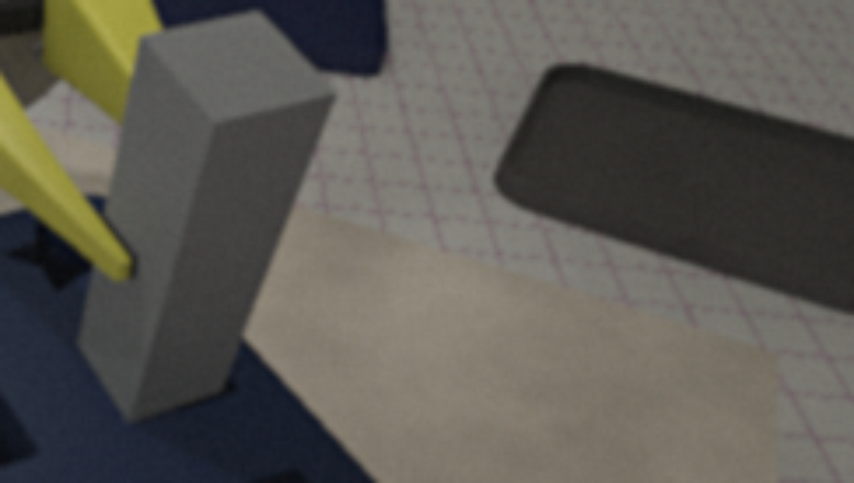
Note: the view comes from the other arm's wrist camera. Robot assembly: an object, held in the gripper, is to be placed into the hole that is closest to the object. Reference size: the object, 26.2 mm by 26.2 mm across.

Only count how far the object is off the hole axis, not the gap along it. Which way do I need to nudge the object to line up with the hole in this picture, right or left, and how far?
Right, 3.5 mm
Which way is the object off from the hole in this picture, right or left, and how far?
Left, 3.5 mm
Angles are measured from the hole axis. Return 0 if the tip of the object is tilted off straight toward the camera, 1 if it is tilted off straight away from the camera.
1
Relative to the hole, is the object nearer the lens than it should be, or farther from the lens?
Nearer
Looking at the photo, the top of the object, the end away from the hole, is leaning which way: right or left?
right
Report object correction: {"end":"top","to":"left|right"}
{"end":"top","to":"left"}
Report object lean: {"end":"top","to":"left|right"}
{"end":"top","to":"right"}
